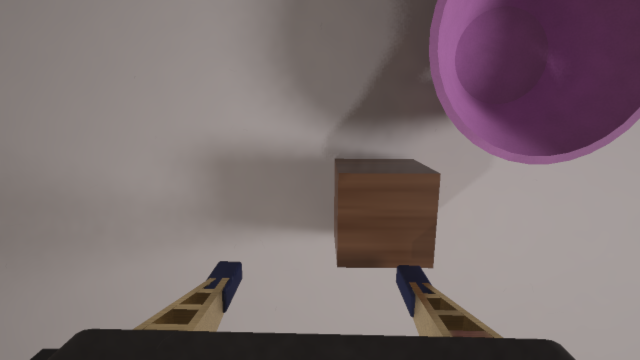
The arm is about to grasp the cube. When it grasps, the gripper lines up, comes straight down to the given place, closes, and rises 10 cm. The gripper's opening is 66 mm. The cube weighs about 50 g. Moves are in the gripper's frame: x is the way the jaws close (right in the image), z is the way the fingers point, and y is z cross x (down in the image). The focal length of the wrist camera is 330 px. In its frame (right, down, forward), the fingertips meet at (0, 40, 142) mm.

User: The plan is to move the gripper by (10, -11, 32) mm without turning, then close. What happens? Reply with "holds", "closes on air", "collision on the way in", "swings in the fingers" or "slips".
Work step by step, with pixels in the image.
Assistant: Open fingertips: (275, 222) and (402, 225)
Their height above the table: 20 mm
Way in: a finger hits the cube at (418, 235).
Answer: collision on the way in

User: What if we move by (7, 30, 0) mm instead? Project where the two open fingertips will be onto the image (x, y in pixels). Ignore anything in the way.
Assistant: (258, 332) and (406, 335)

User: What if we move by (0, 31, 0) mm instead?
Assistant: (244, 333) and (391, 337)
